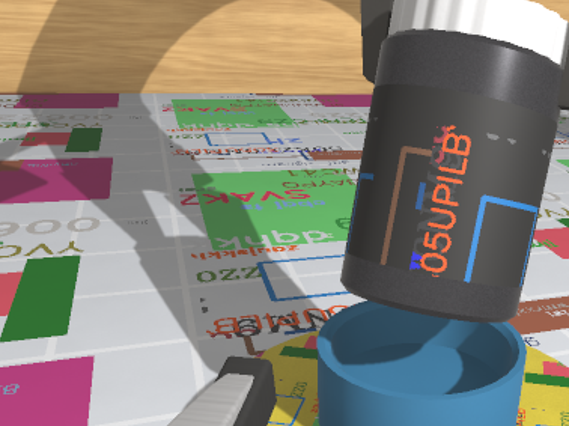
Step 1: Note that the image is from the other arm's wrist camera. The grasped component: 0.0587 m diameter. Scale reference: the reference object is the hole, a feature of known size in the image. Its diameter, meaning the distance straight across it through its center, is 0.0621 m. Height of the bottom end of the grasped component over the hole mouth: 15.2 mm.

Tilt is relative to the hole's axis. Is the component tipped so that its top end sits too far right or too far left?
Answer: right
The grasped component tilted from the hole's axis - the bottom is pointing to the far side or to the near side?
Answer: near side
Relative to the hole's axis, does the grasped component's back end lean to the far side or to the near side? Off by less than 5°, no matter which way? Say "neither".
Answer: far side
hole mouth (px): (422, 340)
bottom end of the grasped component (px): (427, 302)
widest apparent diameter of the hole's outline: 182 px
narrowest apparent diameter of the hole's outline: 90 px
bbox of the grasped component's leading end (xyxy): [345, 283, 509, 323]
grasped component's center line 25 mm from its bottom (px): (442, 227)
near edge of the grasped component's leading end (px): (430, 315)
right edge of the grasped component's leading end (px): (508, 317)
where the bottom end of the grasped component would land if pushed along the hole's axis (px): (424, 342)
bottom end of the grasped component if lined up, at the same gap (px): (425, 300)
